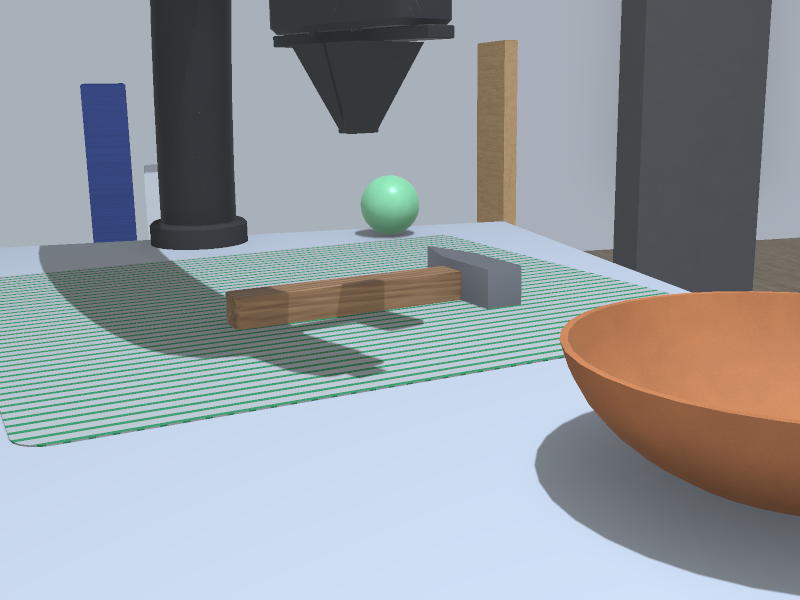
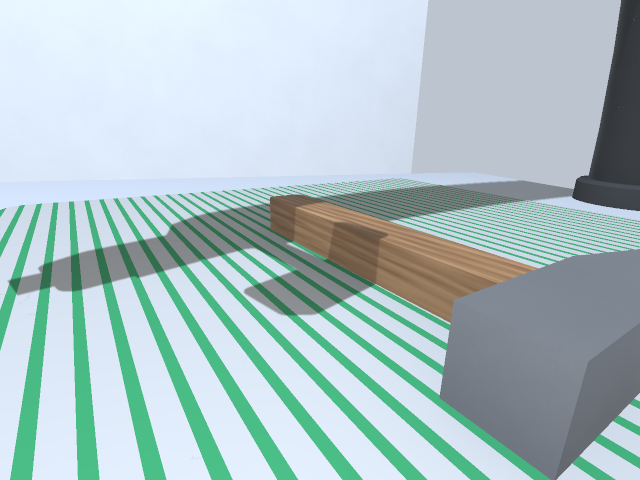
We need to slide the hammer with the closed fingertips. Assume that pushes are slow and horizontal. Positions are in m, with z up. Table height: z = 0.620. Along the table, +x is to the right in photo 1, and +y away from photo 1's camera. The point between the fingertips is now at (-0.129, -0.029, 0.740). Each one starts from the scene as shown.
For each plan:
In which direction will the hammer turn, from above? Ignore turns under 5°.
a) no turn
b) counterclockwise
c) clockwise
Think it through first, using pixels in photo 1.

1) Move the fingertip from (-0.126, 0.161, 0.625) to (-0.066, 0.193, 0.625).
Center of mass: (460, 278)
Path: (378, 279) to (458, 270)
Looking along the push, its line passes 0.060 m left of the center of mass.
Pushing on the left turns it clockwise.
Answer: c

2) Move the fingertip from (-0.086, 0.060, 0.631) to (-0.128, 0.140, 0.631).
Center of mass: (460, 278)
Path: (439, 301) to (374, 277)
Looking along the push, its line passes 0.045 m left of the center of mass.
Pushing on the left turns it clockwise.
Answer: c
